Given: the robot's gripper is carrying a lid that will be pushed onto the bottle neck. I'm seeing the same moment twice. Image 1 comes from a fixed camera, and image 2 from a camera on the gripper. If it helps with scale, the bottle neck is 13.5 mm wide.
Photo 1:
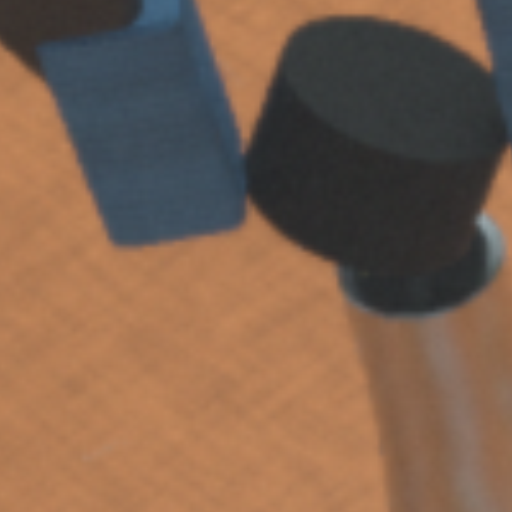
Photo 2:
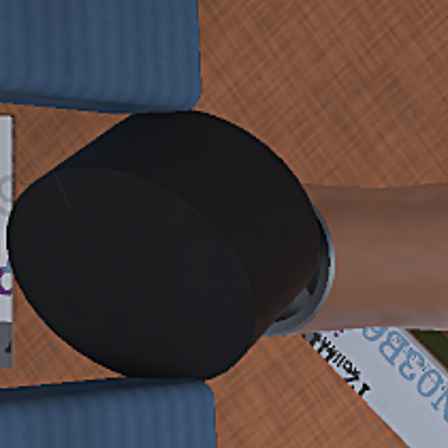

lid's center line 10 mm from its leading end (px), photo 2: (141, 273)
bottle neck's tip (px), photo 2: (264, 259)
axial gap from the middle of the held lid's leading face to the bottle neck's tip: 6.7 mm
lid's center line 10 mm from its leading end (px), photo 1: (394, 100)
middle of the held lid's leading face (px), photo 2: (208, 213)

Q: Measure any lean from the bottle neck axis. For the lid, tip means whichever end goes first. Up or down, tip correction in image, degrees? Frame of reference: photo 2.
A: Down 28°

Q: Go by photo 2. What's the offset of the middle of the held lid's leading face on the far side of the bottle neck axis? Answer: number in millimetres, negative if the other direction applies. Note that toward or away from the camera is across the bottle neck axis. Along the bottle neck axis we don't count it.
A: -0.1
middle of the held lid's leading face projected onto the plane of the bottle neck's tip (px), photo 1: (372, 264)
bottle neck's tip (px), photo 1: (420, 256)
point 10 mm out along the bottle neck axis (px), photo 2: (179, 260)
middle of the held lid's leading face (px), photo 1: (356, 203)
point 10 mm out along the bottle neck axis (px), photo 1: (396, 165)
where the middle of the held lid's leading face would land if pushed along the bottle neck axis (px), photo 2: (264, 215)

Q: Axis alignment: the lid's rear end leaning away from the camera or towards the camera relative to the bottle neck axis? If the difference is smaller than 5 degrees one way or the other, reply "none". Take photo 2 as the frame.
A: towards

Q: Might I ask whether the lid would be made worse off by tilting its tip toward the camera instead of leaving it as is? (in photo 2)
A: No

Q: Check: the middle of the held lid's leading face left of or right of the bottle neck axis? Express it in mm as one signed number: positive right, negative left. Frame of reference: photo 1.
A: -3.8
